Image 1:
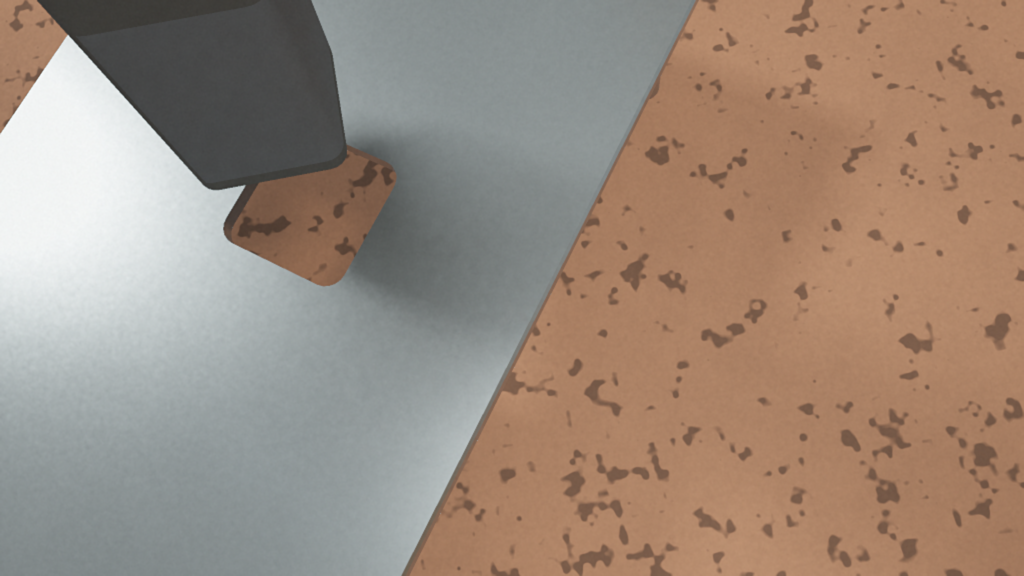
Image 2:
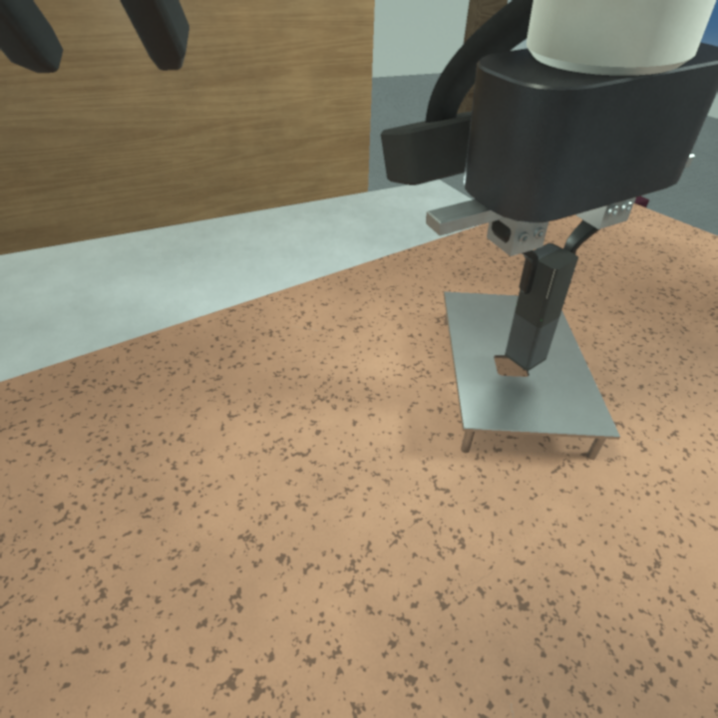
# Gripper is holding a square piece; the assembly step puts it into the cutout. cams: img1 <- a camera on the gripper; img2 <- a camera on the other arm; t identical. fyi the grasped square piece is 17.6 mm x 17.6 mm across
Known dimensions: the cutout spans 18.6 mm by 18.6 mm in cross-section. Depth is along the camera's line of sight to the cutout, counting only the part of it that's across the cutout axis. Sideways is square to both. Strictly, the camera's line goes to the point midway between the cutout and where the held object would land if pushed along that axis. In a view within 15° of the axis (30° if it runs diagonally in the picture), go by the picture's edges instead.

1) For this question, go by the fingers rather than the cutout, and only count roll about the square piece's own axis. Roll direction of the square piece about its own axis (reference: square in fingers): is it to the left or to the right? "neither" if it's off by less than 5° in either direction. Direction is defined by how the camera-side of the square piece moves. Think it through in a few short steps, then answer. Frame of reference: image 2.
Across its leading end, its midline runs from [513, 347] to [537, 365]
Square in the fingers, that would run from [515, 346] to [535, 366]
So it's rolled about 11° to the right
=> Right

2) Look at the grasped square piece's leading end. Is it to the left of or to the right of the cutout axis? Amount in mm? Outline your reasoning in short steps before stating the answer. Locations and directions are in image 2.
Leading end at [525, 356], cutout at [511, 365]
Gap along the axis ≈ 12.0 mm
Pushed straight in, it lands at [520, 372]
Its miss has a component of 10.7 px to the right
Scale that way ≈ 1.78 px/mm
Offset = 10.7 / 1.78 = 6.0 mm
=> 6.0 mm right

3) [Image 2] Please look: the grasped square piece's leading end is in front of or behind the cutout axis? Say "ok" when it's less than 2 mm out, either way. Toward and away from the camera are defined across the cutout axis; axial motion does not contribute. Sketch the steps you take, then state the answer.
Image 2: leading end at [525, 356], cutout at [511, 365]
Image 1: leading end at [267, 114], cutout at [309, 202]
Let g be the gap along the axis, d the offset away from image 2's camera, and s the offset to the right in image 2
s ≈ 6.0 mm
In image 2 it looks 7.2 mm out along the axis: 0.78 g + 0.63 d - 0.01 s = 7.2
In image 1 it looks 3.5 mm across the axis (right is positive): -1.0 d + 0.02 s = 3.5
Solving: g = 12.0 mm, d = -3.4 mm
=> In front

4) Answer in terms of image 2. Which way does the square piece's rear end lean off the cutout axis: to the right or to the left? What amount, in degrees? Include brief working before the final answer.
Leading end at [525, 356]
50 mm back along its center line: [545, 283]
If it were straight, that would be at [550, 280]
The difference has a component of 3.9 px to the left
At about 2.11 px/mm, that's 3.9 / 2.11 = 1.8 mm
Its rear end leans asin(1.8 / 50) = 2° that way, so its leading end points to the right
=> 2° left

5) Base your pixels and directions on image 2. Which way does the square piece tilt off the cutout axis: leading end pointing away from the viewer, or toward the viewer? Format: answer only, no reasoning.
Away

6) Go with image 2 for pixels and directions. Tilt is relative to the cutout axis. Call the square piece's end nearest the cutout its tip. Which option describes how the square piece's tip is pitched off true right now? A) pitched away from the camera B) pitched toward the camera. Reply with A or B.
A

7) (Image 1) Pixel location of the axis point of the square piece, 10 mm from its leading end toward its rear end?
[240, 68]

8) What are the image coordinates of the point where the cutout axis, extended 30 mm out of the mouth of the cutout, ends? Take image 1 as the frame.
[205, 89]

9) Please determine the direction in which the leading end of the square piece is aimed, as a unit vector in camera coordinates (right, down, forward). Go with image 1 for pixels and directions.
[0.02, 0.30, 0.95]

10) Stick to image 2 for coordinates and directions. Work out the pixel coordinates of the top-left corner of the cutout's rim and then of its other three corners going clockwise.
[493, 354], [523, 356], [530, 377], [498, 375]

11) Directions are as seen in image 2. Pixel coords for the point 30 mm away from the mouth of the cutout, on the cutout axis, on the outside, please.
[523, 324]

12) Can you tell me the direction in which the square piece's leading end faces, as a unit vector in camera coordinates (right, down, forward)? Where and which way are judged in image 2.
[0.02, 0.72, 0.70]

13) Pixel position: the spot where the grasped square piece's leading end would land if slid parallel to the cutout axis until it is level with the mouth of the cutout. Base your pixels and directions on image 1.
[302, 155]

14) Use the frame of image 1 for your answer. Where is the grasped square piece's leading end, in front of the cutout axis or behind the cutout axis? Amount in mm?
6.0 mm behind

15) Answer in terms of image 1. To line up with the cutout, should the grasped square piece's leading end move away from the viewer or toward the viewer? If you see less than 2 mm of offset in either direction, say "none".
Toward
